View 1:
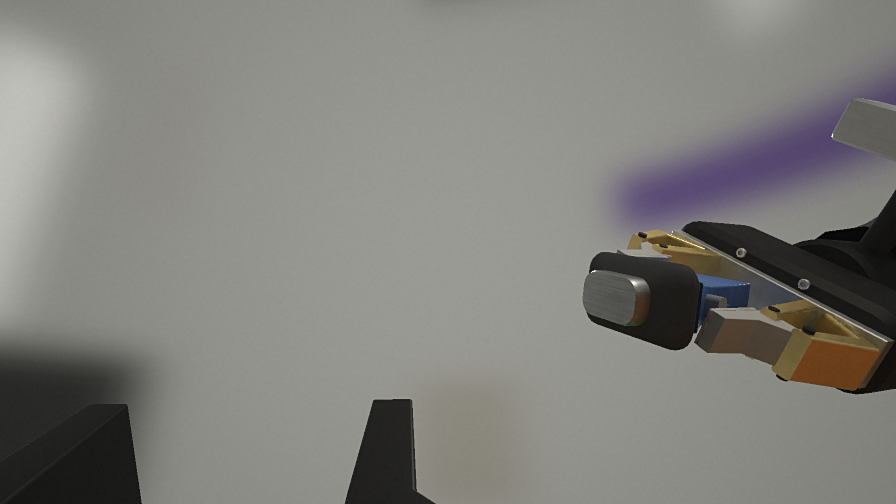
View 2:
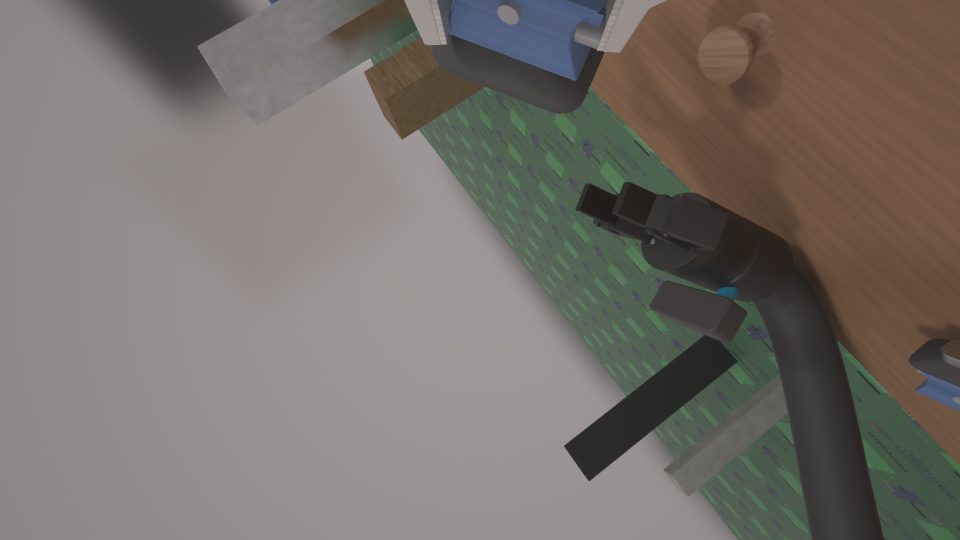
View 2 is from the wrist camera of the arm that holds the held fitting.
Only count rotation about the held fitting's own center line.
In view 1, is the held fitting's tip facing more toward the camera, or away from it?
Toward

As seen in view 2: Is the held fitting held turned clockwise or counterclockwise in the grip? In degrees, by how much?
19° clockwise

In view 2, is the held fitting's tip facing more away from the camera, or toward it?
Away

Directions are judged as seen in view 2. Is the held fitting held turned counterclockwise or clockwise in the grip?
Clockwise

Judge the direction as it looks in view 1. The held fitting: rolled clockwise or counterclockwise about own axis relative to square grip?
Counterclockwise

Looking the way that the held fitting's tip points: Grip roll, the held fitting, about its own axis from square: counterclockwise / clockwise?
Clockwise
